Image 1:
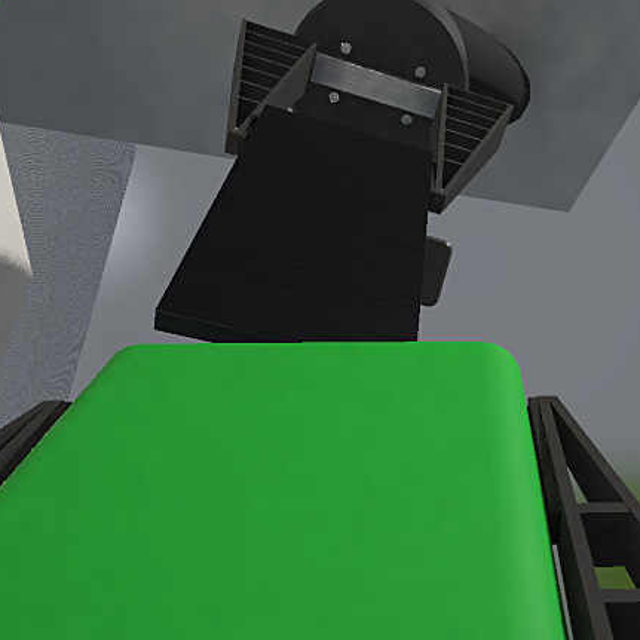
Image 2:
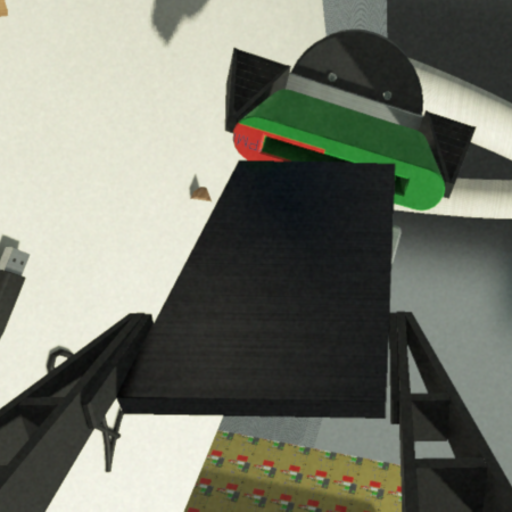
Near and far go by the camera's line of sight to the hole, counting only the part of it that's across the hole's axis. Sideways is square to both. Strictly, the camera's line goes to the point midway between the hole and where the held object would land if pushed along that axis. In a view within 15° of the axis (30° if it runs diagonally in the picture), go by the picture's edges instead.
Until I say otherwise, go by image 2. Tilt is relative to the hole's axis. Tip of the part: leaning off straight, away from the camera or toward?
Toward
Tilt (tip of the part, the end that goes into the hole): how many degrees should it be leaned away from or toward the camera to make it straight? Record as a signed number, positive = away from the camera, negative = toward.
14°
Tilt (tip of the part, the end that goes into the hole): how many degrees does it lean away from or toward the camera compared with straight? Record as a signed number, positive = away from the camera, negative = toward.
-14°
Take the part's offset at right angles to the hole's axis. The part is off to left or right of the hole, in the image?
Left
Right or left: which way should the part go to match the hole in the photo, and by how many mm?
Right, 5.5 mm
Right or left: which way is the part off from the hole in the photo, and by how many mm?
Left, 5.5 mm
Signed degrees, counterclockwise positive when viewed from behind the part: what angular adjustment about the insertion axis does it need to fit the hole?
-17
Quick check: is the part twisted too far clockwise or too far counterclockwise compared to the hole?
counterclockwise
